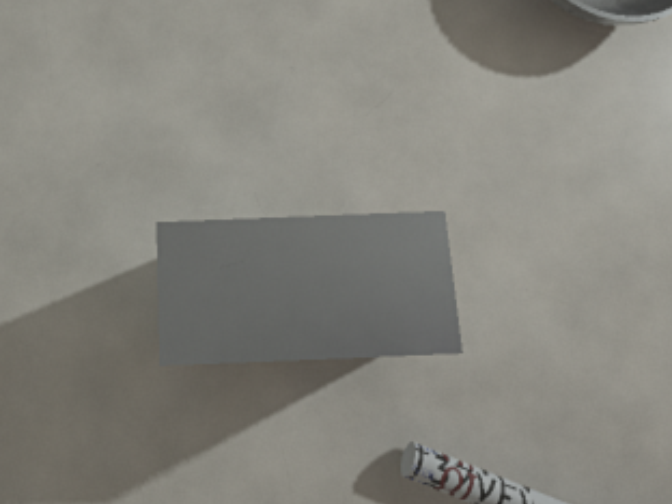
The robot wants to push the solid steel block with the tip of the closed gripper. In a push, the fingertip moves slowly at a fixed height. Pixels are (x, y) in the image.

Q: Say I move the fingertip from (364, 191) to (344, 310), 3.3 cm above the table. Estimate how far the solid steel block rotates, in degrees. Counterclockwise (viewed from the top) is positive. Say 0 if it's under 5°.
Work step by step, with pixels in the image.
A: In the image, it goes mostly down.
The center of mass is at (290, 294).
The push's line passes right of the center of mass.
Pushing down, right of the center of mass, turns it clockwise.
Answer: -33
